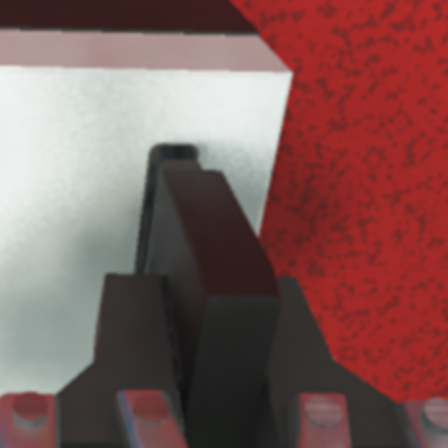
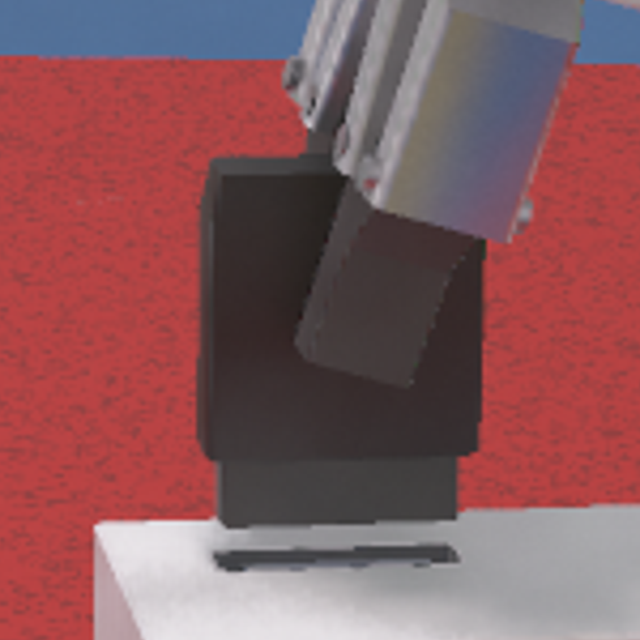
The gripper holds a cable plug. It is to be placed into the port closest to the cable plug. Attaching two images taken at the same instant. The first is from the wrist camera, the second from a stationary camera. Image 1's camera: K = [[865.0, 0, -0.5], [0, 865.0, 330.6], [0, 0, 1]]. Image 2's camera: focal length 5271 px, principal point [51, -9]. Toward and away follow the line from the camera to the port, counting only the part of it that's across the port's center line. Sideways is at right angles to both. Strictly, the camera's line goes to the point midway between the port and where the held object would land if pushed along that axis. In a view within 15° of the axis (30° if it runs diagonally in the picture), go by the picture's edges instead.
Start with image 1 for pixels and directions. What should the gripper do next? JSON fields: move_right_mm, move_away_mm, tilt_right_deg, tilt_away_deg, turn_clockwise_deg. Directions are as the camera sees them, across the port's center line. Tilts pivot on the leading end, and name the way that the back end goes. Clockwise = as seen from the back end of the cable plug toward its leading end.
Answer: {"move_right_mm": -0.2, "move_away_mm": 0.0, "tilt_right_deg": 0, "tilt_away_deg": 0, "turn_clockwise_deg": 0}
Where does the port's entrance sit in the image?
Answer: [163, 226]
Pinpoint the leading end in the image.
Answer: [169, 239]
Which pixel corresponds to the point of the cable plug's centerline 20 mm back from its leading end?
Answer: [189, 298]
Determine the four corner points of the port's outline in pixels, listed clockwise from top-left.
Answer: [152, 145], [197, 146], [173, 298], [133, 297]
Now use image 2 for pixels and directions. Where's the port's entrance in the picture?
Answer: [336, 557]
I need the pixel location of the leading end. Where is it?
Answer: [336, 516]
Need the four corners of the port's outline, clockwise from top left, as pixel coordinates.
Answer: [210, 552], [450, 544], [463, 563], [220, 571]
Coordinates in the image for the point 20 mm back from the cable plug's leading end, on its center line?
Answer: [339, 361]
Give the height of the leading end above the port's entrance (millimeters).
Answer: 5.3
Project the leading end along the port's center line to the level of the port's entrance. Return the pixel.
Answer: [335, 557]
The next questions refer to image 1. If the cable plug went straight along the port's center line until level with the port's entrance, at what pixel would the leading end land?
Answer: [164, 225]
